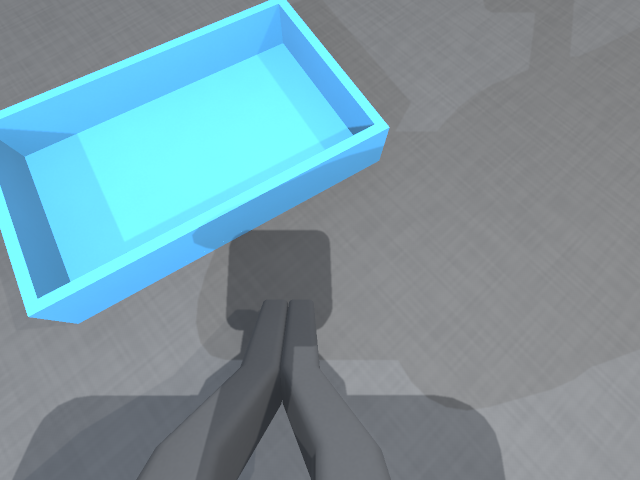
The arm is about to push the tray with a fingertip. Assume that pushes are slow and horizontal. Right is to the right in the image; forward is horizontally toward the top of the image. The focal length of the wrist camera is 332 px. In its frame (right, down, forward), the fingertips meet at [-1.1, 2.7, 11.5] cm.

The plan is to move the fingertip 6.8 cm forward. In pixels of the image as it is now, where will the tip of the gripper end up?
[294, 150]

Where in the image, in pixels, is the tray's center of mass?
[193, 149]

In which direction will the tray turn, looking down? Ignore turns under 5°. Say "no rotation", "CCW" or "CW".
CCW
